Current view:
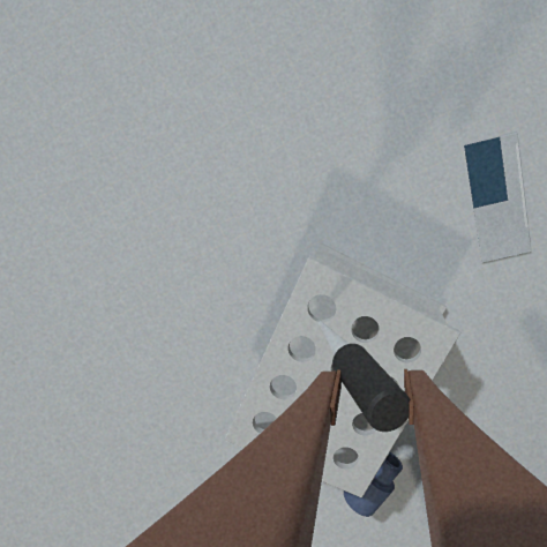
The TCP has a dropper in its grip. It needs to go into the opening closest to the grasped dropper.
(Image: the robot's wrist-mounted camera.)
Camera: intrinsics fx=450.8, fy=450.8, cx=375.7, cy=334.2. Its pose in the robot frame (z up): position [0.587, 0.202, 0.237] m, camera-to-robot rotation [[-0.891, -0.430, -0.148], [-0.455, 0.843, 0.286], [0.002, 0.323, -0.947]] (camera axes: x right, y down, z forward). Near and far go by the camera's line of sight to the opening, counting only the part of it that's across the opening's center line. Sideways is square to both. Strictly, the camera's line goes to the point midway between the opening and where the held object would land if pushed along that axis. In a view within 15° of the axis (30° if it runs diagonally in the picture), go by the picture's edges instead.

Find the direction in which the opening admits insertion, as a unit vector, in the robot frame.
[0.00, 0.00, -1.00]
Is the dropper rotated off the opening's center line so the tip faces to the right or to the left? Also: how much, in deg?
19° left
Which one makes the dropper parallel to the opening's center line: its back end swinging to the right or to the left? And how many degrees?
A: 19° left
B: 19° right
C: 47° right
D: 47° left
A
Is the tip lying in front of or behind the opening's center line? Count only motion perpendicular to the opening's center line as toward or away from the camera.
behind
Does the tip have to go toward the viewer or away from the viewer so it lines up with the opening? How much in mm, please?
5 mm toward
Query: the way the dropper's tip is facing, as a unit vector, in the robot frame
[0.31, 0.14, -0.94]
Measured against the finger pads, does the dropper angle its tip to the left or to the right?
left
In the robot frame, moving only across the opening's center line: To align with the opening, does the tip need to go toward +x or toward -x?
+x
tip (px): (320, 322)
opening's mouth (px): (321, 308)
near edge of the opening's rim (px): (326, 295)
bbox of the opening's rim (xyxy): [307, 294, 336, 322]
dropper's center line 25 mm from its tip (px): (335, 342)
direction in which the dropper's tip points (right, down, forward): [-0.34, -0.32, 0.88]
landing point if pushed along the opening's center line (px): (321, 319)
